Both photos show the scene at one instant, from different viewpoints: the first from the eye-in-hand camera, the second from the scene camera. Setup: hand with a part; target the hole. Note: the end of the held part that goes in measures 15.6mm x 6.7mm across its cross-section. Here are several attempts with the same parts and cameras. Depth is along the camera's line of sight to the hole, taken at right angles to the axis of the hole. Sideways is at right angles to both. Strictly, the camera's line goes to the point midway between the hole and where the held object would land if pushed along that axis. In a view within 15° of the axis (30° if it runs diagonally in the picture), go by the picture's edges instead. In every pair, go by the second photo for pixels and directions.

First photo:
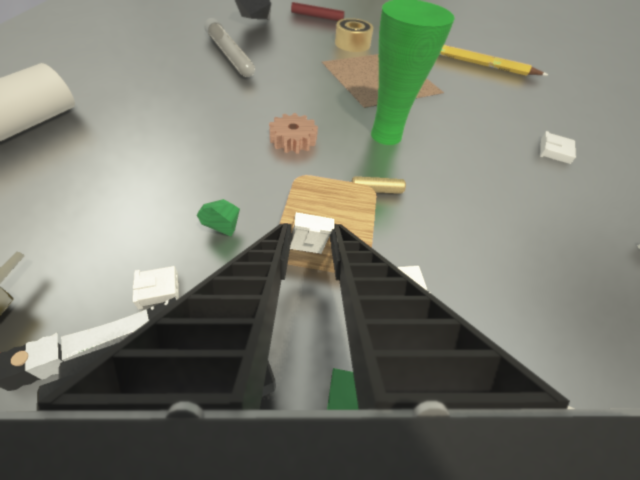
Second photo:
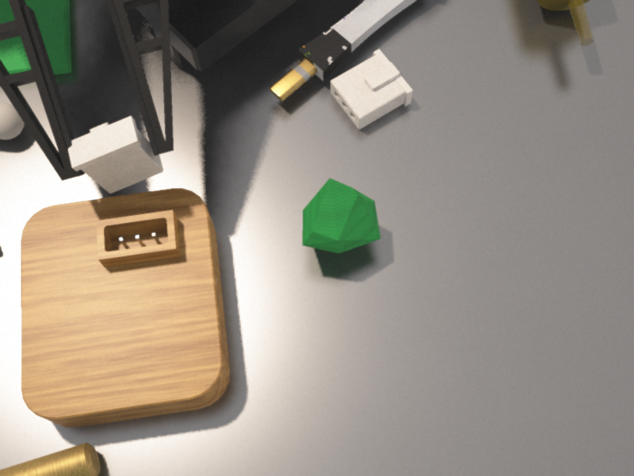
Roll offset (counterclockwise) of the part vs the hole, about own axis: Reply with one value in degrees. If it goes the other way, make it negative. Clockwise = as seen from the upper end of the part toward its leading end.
+10
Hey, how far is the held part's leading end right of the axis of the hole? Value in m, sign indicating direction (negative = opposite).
+0.0077
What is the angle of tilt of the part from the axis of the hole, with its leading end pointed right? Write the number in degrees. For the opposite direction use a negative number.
+10
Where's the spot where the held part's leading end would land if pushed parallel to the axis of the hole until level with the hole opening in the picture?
[135, 175]
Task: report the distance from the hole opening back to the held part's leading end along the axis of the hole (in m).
0.0018 m

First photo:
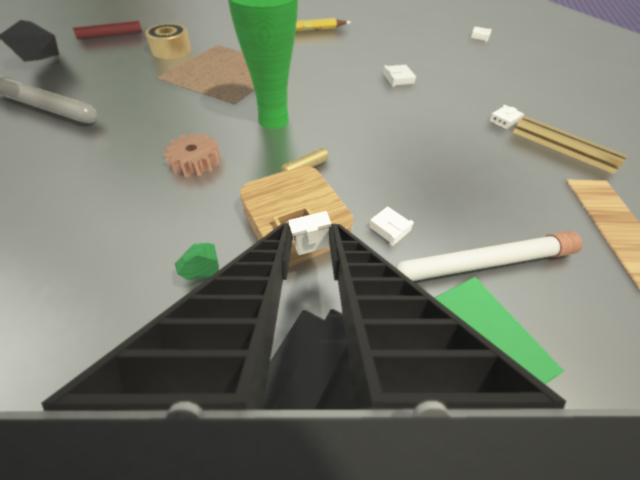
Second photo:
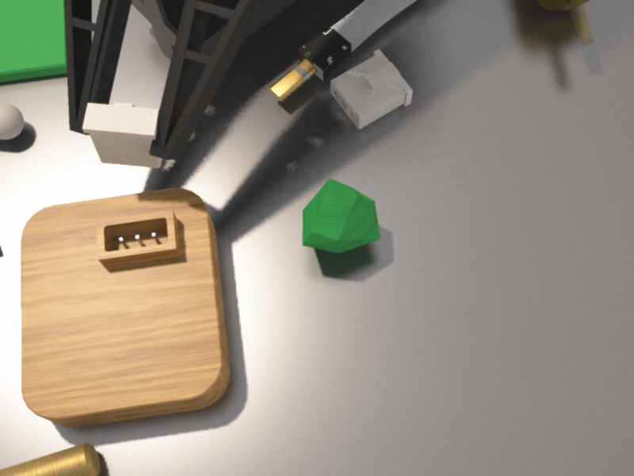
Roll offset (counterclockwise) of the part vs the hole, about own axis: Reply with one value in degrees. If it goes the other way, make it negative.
-12
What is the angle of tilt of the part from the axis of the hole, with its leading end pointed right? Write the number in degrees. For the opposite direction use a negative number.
-5
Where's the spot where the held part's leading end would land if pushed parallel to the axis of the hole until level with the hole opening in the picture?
[134, 157]
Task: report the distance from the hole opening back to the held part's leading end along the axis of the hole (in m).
0.0016 m

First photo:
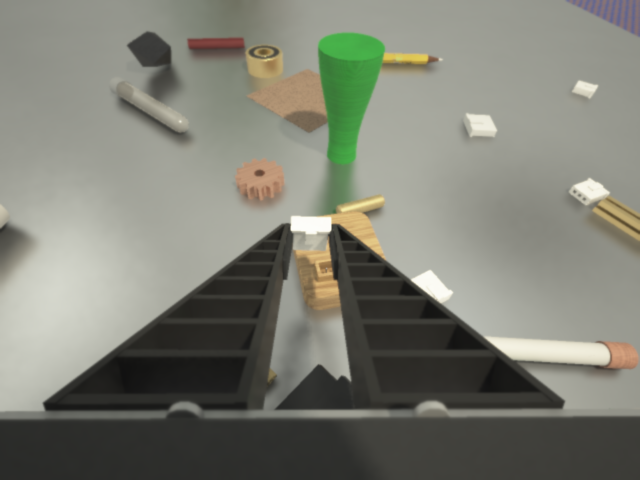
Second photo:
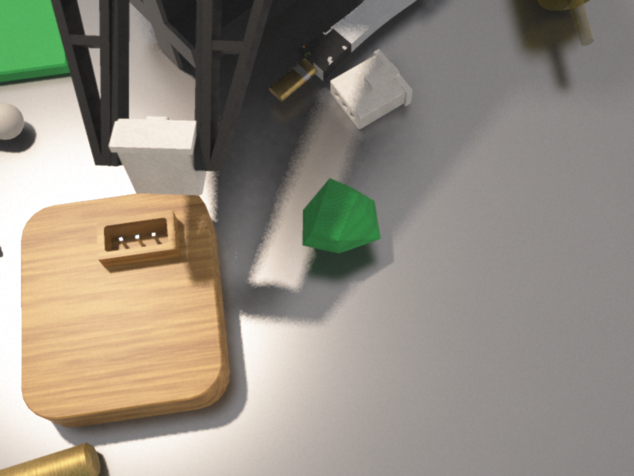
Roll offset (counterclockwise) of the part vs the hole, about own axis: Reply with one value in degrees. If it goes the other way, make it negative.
-12
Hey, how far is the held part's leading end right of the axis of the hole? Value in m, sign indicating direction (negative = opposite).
+0.0132
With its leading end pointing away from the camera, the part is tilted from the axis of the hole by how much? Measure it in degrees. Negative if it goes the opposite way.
-8
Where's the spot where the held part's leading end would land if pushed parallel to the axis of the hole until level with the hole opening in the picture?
[189, 222]
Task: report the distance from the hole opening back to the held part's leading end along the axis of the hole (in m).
0.0233 m

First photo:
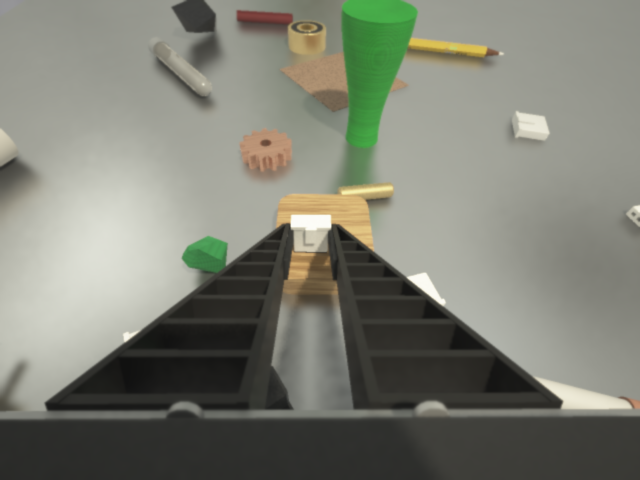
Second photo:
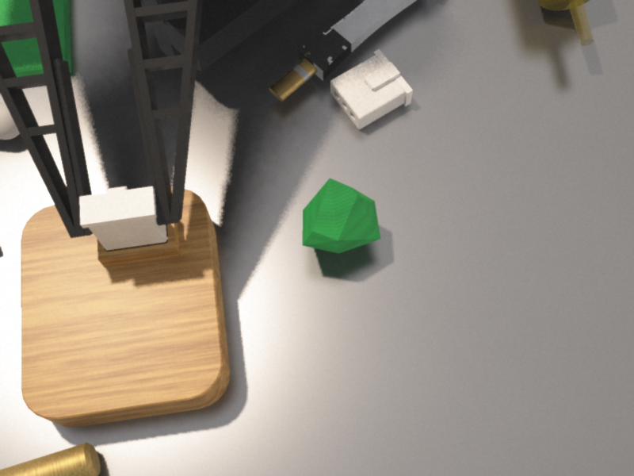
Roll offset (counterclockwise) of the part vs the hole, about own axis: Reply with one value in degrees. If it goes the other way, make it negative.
0
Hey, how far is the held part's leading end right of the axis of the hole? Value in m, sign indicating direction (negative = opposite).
0.0000
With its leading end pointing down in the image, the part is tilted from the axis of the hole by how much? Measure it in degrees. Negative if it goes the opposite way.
0
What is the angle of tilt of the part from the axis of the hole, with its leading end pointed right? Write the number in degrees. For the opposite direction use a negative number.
0
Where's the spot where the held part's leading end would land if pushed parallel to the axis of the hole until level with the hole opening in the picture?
[135, 234]
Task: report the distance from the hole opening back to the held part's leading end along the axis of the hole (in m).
0.0001 m

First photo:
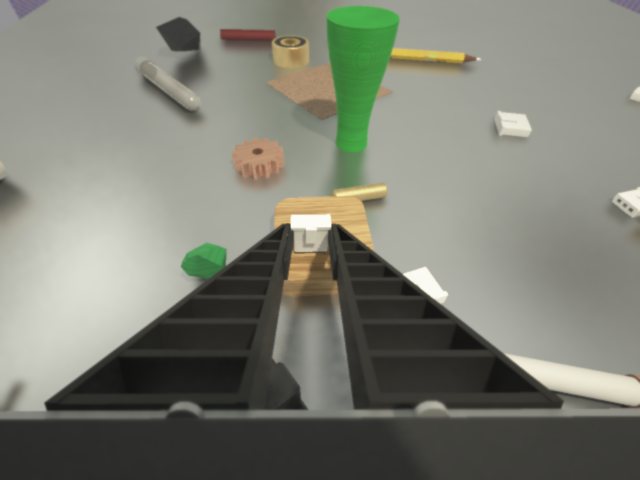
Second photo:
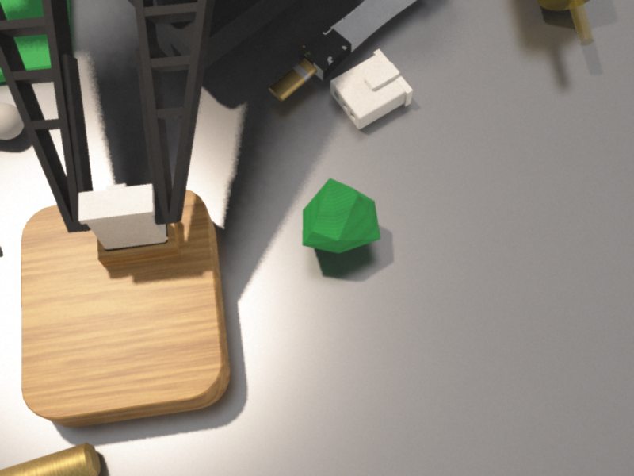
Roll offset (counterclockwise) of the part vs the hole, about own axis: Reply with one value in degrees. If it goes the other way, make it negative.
-2
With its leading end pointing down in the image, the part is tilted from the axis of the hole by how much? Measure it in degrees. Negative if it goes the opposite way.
+3
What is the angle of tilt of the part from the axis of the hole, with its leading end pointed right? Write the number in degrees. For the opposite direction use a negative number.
+1
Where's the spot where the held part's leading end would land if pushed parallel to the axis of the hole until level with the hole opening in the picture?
[135, 234]
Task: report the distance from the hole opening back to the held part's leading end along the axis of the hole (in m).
0.0004 m
